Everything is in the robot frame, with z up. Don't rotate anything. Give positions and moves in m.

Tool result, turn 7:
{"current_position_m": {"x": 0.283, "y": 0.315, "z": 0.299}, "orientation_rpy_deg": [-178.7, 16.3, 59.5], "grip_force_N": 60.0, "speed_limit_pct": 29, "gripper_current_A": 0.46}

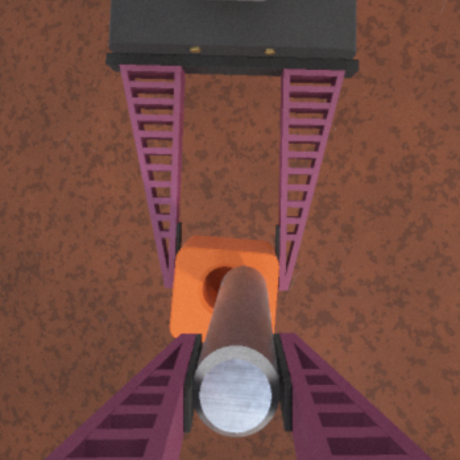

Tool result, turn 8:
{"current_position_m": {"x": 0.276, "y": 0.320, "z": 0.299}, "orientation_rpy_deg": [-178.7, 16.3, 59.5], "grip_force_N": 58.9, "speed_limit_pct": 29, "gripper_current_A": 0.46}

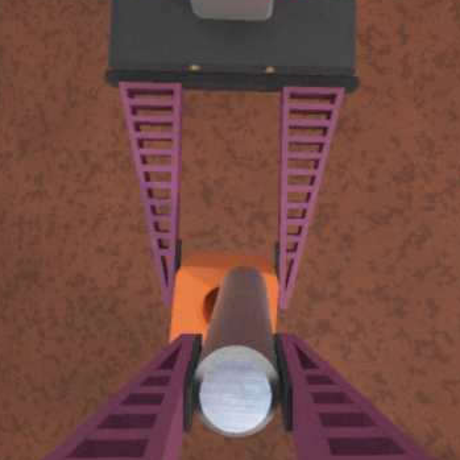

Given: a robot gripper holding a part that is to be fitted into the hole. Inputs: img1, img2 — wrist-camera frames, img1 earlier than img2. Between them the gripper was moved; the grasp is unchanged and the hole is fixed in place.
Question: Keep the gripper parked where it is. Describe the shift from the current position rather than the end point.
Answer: {"x": 0.000, "y": 0.000, "z": 0.000}
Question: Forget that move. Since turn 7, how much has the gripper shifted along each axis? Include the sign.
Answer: {"x": -0.007, "y": 0.005, "z": 0.000}
